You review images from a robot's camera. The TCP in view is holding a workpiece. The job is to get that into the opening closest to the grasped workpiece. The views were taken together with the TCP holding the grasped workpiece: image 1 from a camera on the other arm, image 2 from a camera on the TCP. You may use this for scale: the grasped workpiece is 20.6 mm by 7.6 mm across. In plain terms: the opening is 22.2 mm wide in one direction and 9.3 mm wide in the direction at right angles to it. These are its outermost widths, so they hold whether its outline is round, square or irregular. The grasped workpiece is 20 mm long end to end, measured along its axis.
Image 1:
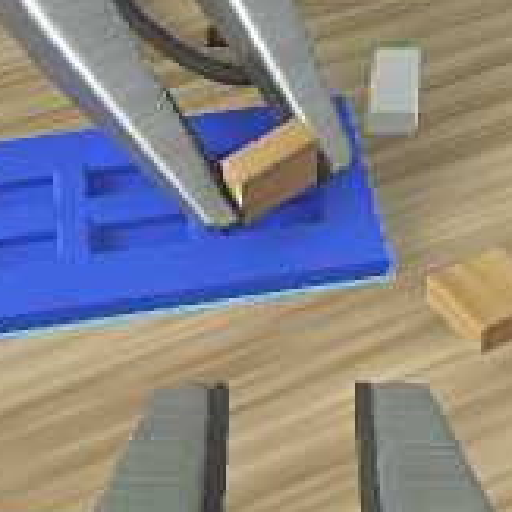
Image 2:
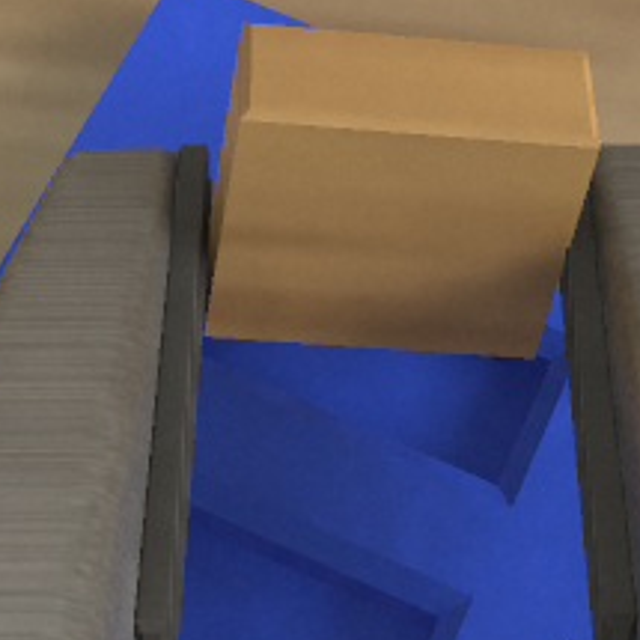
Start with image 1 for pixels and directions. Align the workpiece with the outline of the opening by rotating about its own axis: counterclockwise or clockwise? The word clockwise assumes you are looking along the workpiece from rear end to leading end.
clockwise
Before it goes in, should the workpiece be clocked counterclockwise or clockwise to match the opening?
clockwise
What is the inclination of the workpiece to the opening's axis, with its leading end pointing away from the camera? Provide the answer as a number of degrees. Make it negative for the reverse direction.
15.0
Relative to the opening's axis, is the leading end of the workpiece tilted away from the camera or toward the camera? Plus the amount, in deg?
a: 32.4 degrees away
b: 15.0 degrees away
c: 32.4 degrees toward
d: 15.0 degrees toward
b
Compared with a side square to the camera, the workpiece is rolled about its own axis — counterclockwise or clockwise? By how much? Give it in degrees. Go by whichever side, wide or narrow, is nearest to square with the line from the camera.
counterclockwise, 31.4 degrees
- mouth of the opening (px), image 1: (272, 209)
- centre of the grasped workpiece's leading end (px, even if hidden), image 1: (271, 192)
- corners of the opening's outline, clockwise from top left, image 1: (223, 202), (314, 189), (321, 217), (228, 230)
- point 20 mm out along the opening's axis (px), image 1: (267, 151)
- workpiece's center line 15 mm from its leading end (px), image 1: (270, 161)
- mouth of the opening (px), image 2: (368, 344)
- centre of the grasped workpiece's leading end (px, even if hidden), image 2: (367, 303)
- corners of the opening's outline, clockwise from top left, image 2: (246, 220), (553, 351), (499, 476), (182, 337)
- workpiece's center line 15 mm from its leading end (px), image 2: (405, 142)
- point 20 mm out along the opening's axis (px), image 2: (379, 201)
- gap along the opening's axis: 6.1 mm
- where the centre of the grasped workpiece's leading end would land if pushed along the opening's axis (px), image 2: (365, 343)
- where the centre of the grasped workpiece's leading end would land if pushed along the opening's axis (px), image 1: (273, 209)
